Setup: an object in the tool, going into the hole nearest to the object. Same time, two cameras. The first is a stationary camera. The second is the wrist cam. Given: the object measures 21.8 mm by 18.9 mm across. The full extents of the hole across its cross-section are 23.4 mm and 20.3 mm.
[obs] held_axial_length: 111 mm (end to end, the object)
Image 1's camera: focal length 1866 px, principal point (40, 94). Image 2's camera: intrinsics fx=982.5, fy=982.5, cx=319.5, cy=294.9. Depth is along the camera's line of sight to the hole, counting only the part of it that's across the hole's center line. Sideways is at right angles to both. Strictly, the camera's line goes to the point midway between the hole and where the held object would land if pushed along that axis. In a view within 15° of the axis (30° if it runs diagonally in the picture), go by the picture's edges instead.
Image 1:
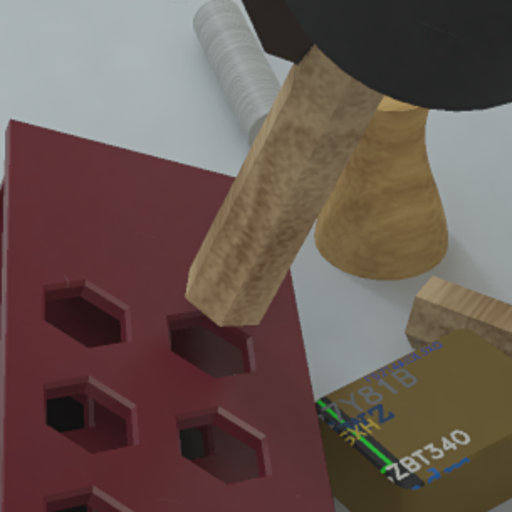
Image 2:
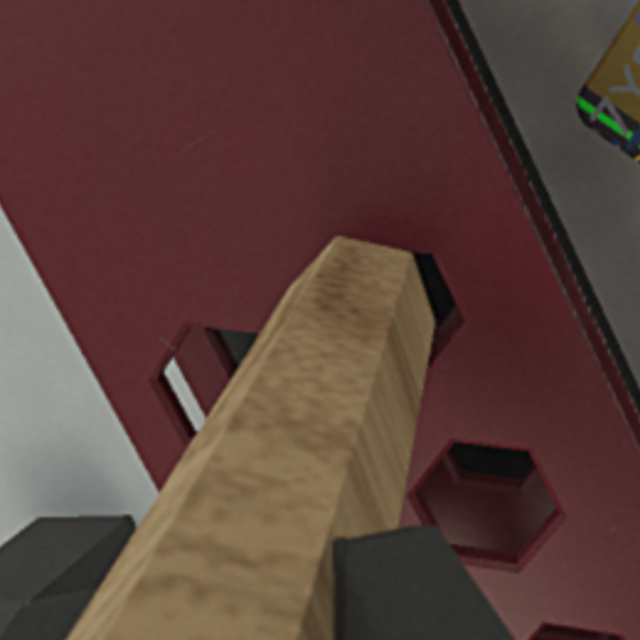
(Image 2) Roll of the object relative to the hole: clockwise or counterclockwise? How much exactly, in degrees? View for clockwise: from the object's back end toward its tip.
clockwise, 9°
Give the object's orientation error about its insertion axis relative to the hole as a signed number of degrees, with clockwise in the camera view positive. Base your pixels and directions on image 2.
9°
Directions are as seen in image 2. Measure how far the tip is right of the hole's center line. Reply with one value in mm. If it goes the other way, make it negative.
-4.4
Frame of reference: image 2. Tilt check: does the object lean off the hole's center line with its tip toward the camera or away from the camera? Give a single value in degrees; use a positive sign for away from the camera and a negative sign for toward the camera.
-2
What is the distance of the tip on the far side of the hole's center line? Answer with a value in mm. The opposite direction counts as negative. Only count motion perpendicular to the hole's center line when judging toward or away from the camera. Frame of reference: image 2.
-2.7
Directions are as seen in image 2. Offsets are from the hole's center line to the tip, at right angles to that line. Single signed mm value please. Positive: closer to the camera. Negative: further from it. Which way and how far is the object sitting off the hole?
2.7
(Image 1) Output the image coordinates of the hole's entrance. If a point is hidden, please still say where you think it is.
(211, 343)
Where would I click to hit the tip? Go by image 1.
(223, 296)
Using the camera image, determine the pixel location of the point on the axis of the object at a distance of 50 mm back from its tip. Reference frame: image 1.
(304, 143)
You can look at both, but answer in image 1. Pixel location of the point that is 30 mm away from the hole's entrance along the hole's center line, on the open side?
(255, 248)
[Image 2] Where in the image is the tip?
(361, 305)
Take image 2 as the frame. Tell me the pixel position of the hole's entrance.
(389, 315)
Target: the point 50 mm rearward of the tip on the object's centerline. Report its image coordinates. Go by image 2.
(293, 475)
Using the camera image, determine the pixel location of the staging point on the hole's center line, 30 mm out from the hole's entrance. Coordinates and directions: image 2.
(354, 380)
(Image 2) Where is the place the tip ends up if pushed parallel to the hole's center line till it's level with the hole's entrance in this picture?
(373, 286)
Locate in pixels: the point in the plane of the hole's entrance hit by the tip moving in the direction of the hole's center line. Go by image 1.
(208, 329)
